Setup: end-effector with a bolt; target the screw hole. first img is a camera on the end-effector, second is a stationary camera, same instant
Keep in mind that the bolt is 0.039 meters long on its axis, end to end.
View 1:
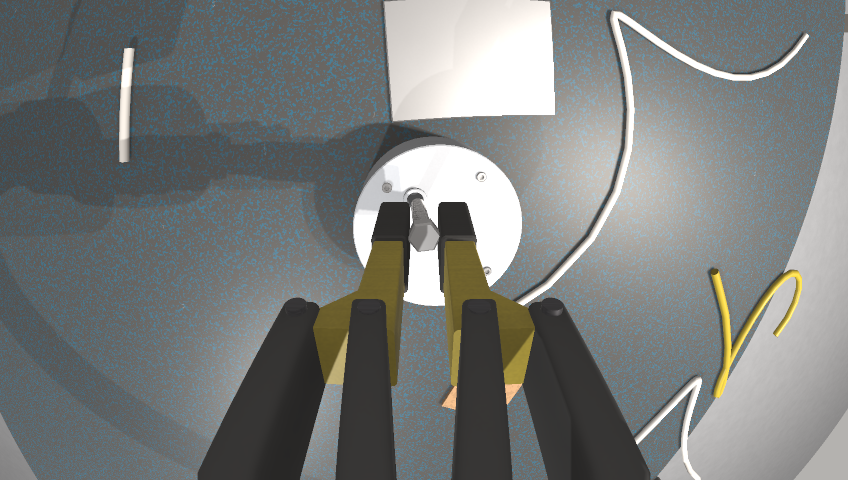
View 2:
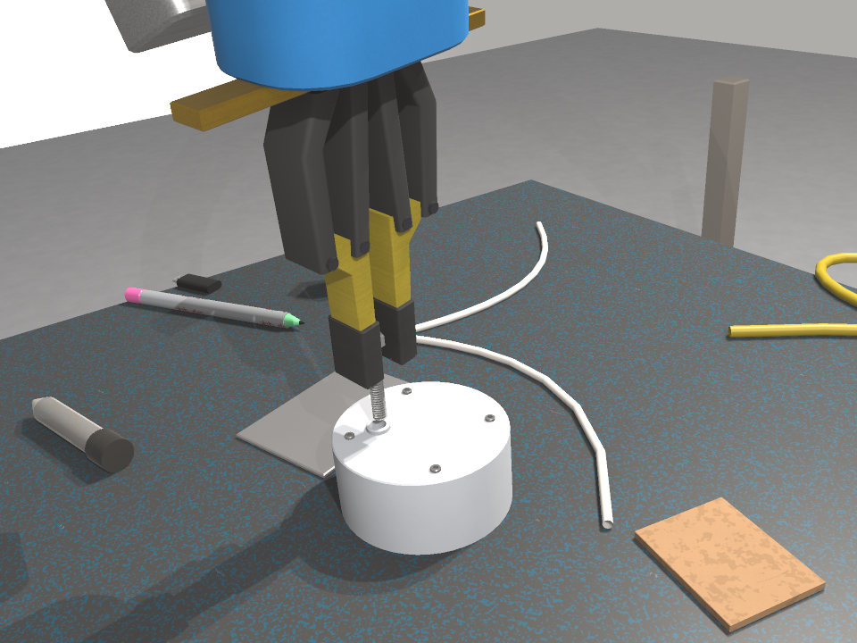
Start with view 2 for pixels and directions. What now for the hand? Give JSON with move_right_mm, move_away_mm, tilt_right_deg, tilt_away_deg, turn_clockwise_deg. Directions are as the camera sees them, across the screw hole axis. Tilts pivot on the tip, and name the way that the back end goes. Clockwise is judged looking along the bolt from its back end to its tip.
{"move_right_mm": -1.3, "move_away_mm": 0.2, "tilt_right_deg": 0, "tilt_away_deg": 0, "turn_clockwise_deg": 0}
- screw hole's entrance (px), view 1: x=415, y=200
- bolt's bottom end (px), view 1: x=417, y=205
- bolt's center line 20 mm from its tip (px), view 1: x=420, y=219
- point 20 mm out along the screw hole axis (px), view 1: x=417, y=214
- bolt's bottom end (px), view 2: x=380, y=417
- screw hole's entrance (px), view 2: x=377, y=424
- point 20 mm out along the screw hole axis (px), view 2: x=373, y=383
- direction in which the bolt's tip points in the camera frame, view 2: [0.07, 0.89, 0.46]
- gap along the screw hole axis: 3.6 mm
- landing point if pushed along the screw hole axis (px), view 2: x=381, y=424
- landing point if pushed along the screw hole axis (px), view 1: x=417, y=202
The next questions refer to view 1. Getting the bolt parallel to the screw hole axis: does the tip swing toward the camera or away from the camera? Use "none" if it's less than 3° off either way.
none
